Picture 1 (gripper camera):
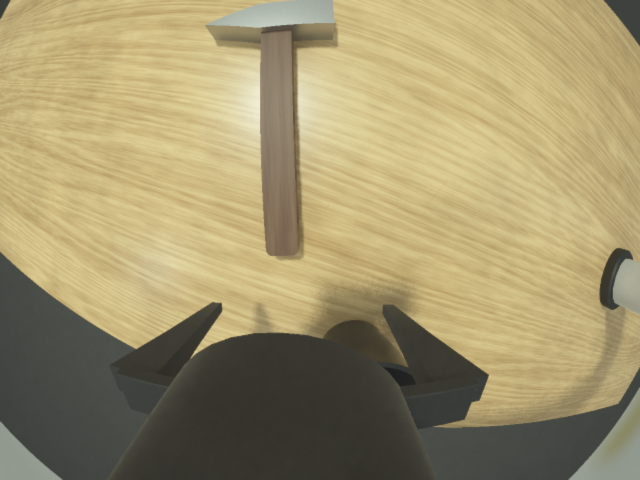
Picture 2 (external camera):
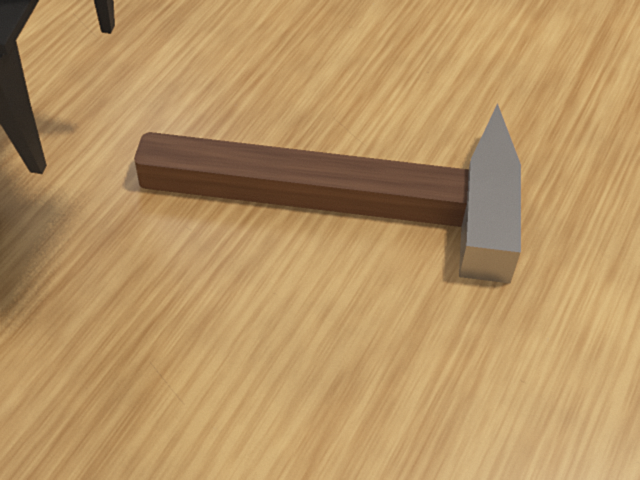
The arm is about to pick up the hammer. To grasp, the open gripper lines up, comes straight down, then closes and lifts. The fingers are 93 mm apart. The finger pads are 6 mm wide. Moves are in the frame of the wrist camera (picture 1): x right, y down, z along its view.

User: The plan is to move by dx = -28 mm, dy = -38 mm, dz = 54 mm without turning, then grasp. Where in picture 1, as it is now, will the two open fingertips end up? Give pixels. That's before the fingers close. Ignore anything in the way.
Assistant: (212, 241) and (330, 242)

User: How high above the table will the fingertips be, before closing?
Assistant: 8 mm

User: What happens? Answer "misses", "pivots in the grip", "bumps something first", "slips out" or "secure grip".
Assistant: pivots in the grip

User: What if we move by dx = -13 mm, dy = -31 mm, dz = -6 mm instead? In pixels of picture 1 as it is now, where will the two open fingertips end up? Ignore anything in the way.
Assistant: (195, 253) and (362, 255)

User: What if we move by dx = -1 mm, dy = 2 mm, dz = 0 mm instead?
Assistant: (220, 309) and (380, 312)

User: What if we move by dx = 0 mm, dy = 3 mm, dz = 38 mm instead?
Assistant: (240, 298) and (370, 299)

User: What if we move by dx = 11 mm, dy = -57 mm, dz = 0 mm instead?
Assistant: (237, 207) and (401, 208)
